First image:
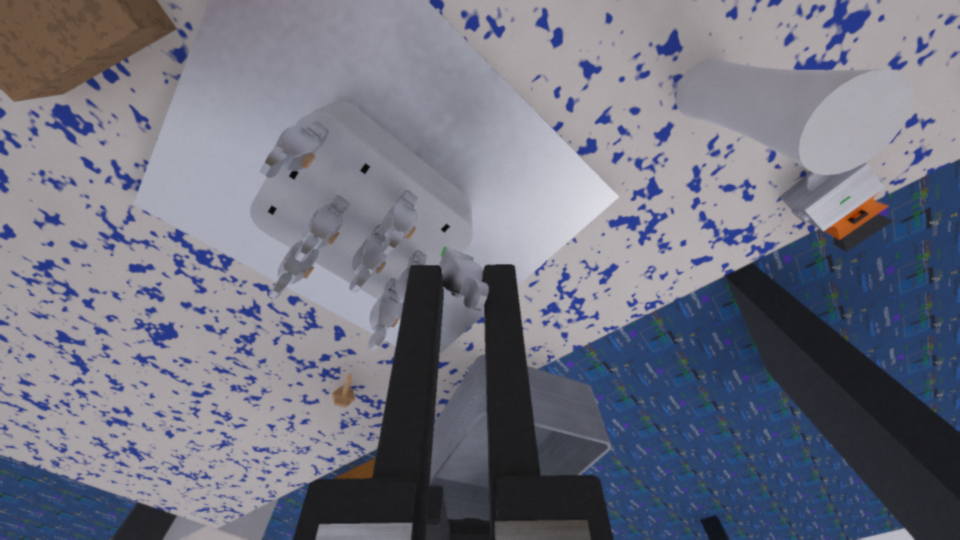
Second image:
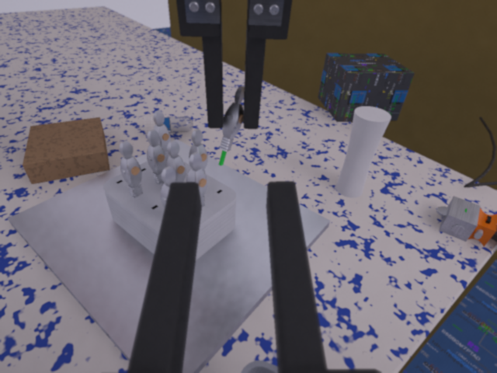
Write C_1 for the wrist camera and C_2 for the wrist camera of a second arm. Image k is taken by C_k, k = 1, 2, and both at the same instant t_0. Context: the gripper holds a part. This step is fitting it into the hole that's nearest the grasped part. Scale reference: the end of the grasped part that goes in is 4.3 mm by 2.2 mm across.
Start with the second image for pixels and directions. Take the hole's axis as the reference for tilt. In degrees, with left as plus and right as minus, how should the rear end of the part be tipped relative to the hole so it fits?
+15°

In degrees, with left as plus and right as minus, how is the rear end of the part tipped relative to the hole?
-15°

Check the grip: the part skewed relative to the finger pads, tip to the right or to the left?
left

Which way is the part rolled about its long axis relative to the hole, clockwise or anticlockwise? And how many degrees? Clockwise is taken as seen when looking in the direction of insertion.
Unclear from this view: somewhere between 12° clockwise and 19° anticlockwise. A closer look or another angle would help.

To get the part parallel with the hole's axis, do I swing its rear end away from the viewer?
no

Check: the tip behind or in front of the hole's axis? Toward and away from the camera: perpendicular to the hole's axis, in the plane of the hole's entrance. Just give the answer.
behind

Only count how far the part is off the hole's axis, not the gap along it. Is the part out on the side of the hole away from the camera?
Yes

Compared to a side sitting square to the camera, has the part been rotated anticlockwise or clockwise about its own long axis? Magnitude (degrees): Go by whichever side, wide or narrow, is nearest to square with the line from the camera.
Unclear from this view: probably between 66° clockwise and 3° anticlockwise. A closer look or another angle would help.

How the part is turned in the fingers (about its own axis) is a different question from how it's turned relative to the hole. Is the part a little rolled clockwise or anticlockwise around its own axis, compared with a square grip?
clockwise
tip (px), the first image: (444, 251)
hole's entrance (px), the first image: (445, 228)
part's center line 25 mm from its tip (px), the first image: (456, 267)
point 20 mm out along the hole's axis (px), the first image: (442, 248)
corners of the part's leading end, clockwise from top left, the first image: (444, 246), (448, 247), (445, 256), (440, 255)
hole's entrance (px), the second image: (219, 191)
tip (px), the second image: (220, 165)
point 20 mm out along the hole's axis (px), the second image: (219, 171)
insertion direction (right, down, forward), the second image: [-0.05, 0.78, 0.62]
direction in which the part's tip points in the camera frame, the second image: [-0.28, 0.89, 0.35]
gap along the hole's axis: 25.1 mm
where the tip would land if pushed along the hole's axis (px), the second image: (221, 190)
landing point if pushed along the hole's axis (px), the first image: (447, 225)

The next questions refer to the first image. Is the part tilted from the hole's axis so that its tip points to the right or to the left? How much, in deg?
11° left

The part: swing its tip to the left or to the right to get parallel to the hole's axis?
right
